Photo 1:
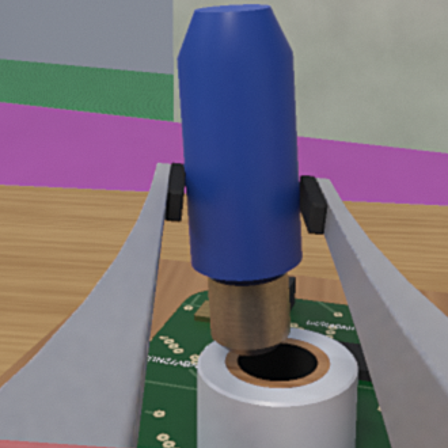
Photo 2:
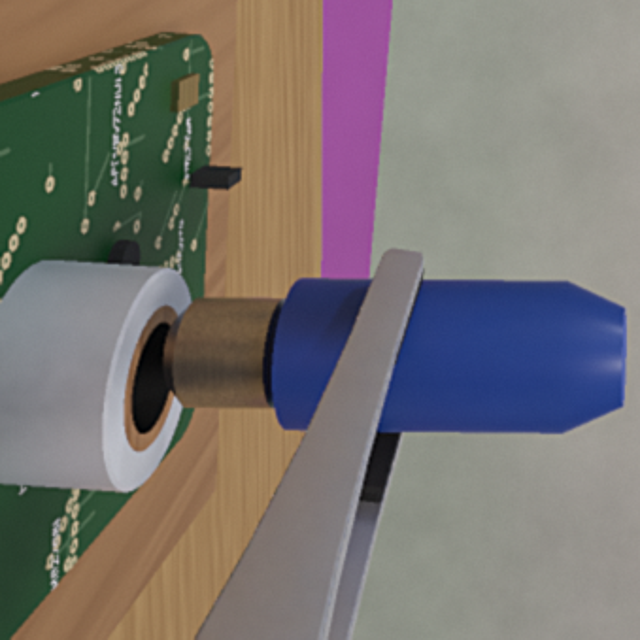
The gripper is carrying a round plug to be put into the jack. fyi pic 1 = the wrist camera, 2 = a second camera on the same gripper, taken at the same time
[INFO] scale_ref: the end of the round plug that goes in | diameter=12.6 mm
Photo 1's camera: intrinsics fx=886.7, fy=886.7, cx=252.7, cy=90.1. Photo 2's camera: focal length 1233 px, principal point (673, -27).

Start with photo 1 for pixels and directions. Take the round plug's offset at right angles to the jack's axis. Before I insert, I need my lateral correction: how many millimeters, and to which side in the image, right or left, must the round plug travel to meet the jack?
4.2 mm, right
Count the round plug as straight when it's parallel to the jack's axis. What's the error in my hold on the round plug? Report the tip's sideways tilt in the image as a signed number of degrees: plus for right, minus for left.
4°
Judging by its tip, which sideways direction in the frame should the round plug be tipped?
Left
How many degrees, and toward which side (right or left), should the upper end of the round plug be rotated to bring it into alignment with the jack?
4° to the right
